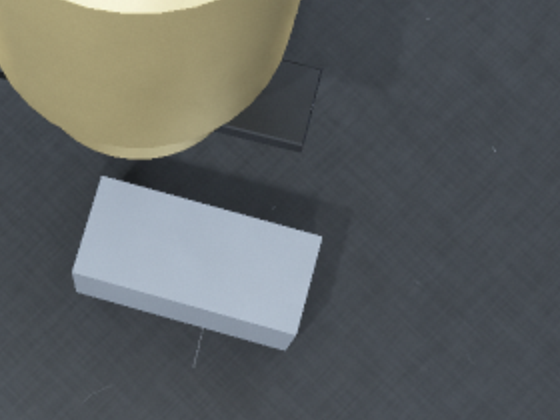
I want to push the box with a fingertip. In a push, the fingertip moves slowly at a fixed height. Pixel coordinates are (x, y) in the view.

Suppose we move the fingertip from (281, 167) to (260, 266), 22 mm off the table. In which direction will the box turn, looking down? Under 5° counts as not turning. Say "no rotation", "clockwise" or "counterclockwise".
clockwise
